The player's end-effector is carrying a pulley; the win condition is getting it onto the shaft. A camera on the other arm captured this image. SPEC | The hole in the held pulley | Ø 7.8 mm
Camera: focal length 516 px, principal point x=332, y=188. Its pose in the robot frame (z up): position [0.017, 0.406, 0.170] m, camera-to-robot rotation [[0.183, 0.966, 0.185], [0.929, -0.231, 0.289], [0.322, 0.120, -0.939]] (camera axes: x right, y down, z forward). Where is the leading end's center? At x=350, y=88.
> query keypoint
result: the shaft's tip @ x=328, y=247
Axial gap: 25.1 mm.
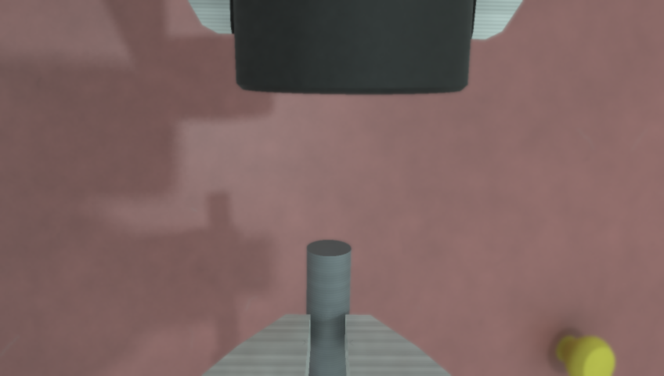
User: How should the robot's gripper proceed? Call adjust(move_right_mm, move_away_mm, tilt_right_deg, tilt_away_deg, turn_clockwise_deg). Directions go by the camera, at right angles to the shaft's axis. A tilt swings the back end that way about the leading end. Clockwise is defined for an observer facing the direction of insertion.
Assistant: adjust(-2.9, 0.2, 1, -2, 0)
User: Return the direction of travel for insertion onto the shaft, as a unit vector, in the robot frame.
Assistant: [0.98, -0.16, -0.13]
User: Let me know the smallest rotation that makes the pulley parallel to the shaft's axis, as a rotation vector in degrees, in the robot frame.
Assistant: [0, 2, 0]
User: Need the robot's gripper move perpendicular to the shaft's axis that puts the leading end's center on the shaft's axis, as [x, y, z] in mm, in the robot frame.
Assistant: [-0.6, -2.6, -1.1]
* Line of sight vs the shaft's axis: 68 deg
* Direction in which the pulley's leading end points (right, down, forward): [-0.01, 0.97, 0.23]
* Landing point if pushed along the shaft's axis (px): x=347, y=248
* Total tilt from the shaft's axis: 2 deg
